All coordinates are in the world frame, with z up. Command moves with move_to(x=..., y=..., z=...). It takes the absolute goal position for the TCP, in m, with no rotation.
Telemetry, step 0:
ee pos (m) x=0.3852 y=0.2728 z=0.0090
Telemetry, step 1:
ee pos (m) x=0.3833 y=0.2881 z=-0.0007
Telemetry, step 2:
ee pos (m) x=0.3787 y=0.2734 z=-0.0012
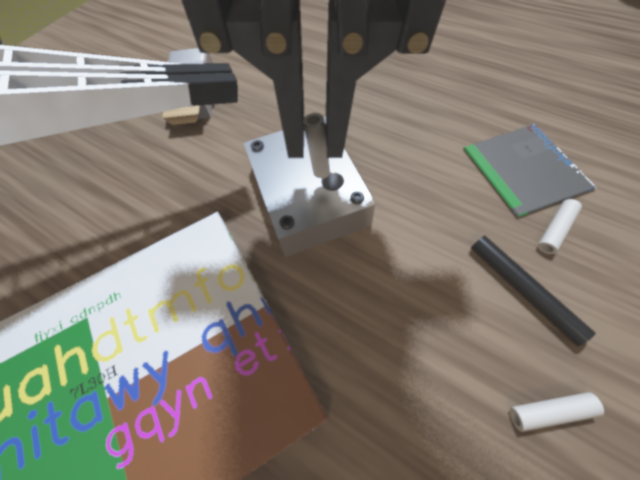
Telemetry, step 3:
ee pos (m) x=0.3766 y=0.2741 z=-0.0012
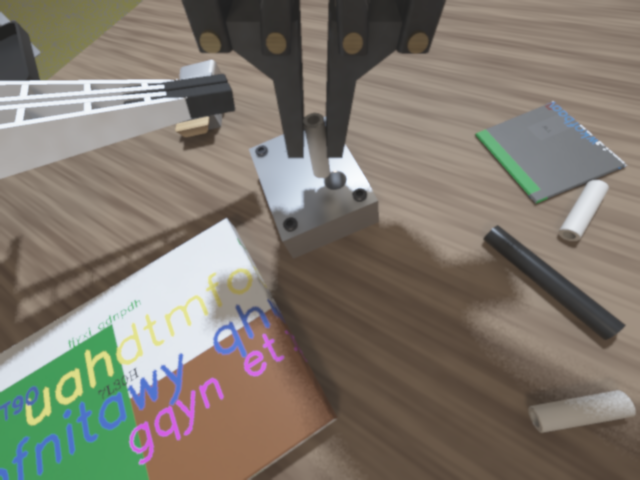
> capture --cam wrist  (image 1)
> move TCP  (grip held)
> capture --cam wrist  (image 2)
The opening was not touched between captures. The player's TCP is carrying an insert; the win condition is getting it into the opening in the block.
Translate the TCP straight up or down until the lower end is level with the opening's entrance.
move_to(x=0.3766, y=0.2741, z=-0.0104)

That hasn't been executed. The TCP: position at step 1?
x=0.3833 y=0.2881 z=-0.0007

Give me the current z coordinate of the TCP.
-0.0012
